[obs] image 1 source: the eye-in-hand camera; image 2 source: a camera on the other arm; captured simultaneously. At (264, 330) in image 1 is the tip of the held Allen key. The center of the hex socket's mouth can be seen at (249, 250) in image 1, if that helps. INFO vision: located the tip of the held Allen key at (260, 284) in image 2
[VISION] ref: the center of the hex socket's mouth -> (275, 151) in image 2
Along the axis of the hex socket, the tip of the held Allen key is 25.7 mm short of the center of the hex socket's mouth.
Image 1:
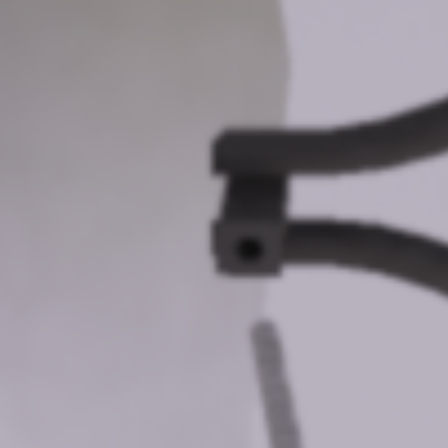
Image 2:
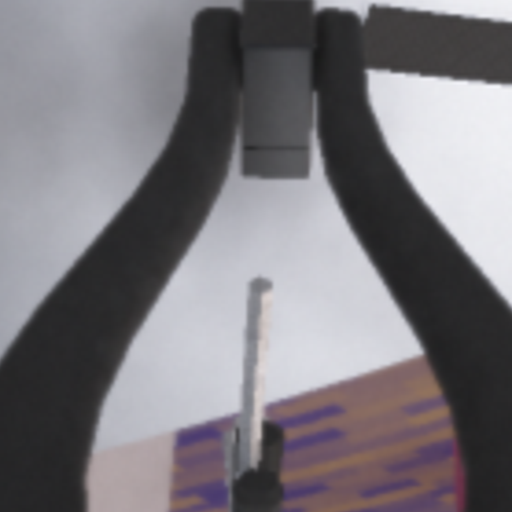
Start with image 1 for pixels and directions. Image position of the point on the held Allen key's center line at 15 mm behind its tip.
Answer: (275, 389)
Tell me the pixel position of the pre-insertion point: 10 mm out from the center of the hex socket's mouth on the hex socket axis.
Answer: (244, 283)
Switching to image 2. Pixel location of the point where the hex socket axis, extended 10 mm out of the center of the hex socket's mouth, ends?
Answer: (275, 198)
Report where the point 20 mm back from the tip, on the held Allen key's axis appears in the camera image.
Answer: (254, 371)
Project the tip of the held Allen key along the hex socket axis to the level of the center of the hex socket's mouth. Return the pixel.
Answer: (261, 171)
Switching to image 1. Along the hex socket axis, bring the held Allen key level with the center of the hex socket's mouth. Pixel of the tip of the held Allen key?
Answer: (275, 239)
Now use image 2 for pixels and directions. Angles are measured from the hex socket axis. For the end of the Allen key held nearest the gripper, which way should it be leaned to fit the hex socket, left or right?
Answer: right
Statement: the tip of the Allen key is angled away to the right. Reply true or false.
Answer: true
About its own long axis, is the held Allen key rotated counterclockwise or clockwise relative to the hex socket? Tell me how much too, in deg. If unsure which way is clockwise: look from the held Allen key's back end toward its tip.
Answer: Unclear from this view: probably between 33.0 degrees clockwise and 6.0 degrees counterclockwise. A closer look or another angle would help.
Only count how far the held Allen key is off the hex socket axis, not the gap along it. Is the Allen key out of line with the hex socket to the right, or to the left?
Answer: left
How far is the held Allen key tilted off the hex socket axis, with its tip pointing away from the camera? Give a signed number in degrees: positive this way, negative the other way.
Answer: 8.8
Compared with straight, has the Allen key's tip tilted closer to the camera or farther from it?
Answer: Farther from the camera.
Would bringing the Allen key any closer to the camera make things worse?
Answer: Yes
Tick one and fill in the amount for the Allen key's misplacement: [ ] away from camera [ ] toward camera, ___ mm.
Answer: Toward camera, 4 mm
